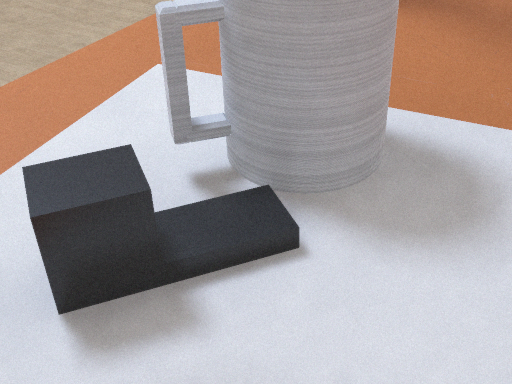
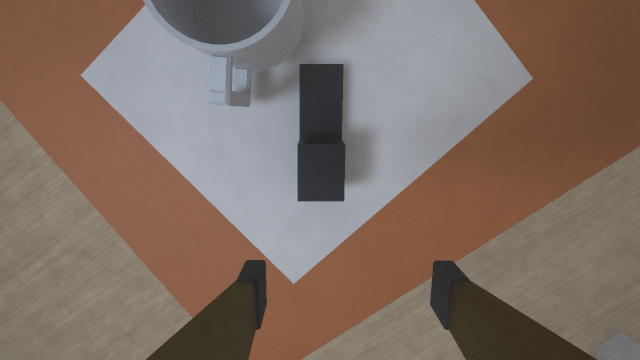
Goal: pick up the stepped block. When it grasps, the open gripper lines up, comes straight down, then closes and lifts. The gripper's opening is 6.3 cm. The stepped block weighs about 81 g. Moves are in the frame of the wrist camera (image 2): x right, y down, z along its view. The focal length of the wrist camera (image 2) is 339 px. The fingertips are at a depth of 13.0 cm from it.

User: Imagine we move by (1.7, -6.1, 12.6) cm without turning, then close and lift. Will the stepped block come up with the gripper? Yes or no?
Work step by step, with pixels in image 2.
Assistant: Open fingertips: (315, 151) and (398, 151)
Their height above the table: 3.2 cm
Way in: a finger hits the stepped block at (304, 165).
Answer: No

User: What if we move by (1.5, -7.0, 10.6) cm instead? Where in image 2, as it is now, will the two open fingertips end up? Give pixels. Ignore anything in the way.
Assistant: (312, 136) and (402, 136)

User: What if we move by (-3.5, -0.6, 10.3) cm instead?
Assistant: (238, 228) and (330, 229)
